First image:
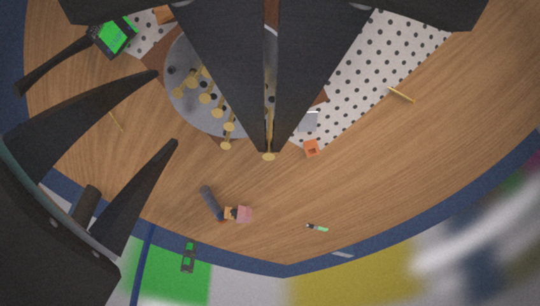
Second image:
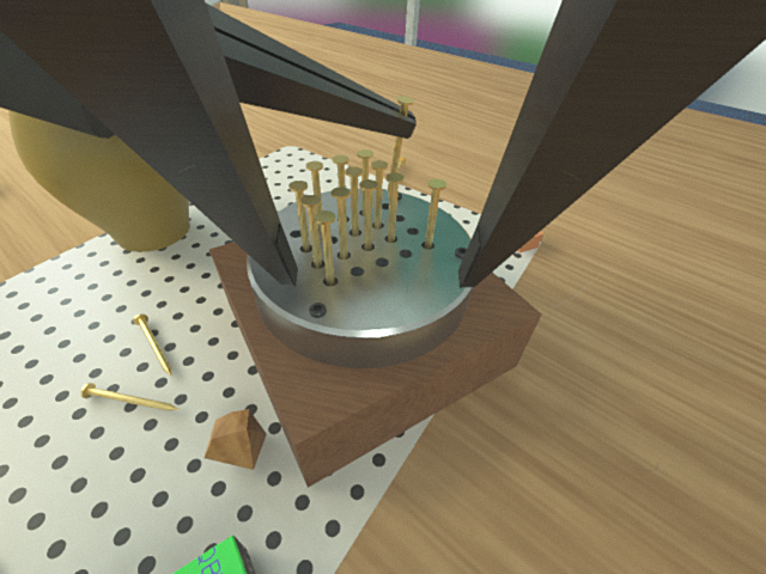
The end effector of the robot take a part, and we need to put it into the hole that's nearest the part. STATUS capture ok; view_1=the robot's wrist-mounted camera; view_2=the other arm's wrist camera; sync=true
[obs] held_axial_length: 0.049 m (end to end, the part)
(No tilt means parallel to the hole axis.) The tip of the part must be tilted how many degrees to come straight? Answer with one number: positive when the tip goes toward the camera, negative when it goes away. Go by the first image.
-6°
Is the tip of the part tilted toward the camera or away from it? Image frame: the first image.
toward
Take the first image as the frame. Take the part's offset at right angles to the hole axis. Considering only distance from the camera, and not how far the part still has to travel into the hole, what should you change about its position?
Move it closer to the camera
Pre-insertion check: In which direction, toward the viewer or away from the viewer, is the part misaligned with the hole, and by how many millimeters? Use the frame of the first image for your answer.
Away from the viewer, 1.3 mm
